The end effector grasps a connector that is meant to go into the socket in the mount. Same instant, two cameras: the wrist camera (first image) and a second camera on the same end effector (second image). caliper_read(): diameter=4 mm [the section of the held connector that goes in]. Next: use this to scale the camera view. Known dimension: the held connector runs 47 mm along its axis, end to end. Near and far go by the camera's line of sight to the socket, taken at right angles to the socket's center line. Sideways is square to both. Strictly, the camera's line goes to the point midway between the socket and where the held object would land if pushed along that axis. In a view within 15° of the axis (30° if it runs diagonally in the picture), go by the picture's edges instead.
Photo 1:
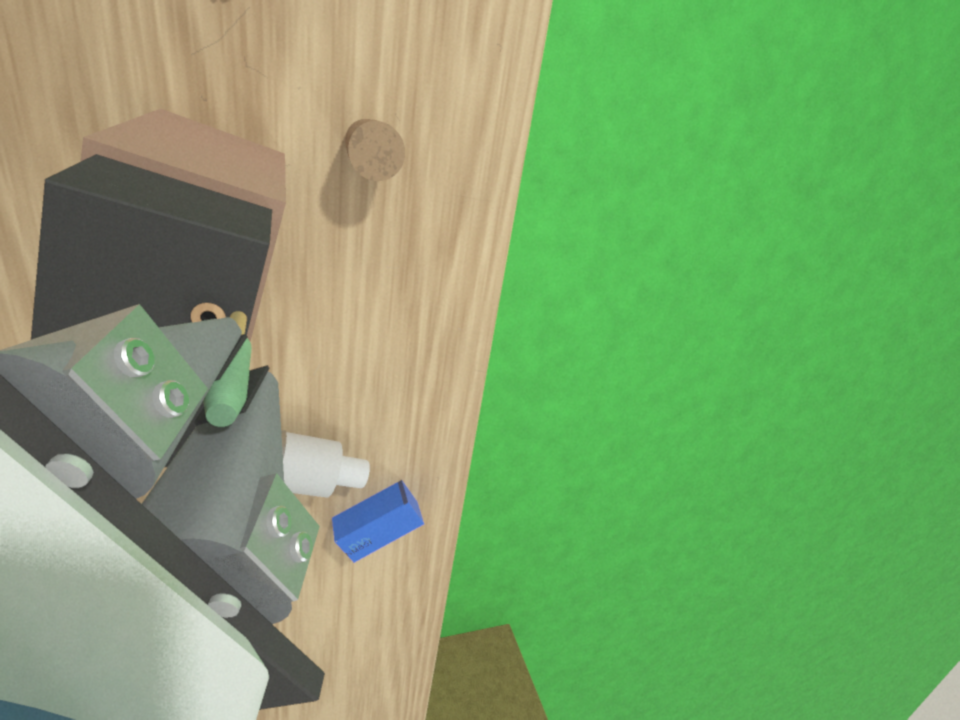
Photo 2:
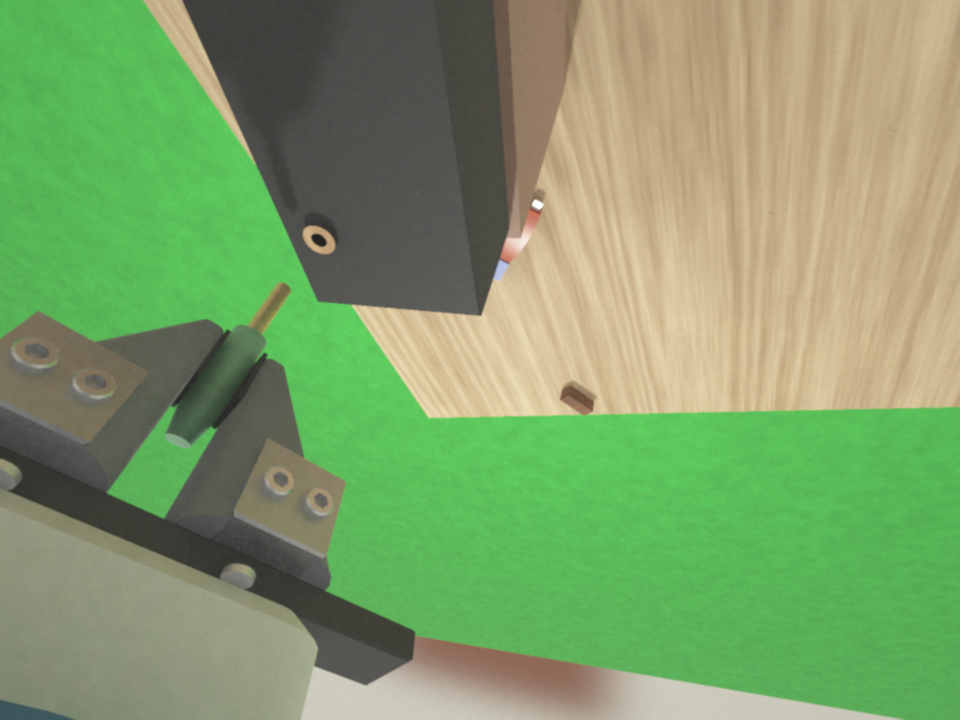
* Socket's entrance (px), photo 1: [208, 317]
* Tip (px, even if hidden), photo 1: [238, 317]
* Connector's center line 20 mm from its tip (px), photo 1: [232, 351]
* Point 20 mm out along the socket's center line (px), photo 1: [199, 349]
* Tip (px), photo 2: [284, 286]
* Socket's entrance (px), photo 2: [319, 240]
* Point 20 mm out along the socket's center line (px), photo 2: [283, 291]
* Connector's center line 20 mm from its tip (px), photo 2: [245, 342]
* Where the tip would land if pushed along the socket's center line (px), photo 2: [303, 260]
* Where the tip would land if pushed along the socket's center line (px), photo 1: [241, 301]

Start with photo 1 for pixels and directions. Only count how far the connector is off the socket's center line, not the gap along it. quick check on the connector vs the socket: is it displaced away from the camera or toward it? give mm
toward the camera, 7.0 mm

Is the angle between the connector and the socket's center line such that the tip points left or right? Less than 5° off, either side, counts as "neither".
neither

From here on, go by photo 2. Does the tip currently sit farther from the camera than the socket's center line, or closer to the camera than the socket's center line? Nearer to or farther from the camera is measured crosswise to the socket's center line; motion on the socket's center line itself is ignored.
Farther

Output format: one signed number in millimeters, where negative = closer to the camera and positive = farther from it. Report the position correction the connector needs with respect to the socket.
-10.1
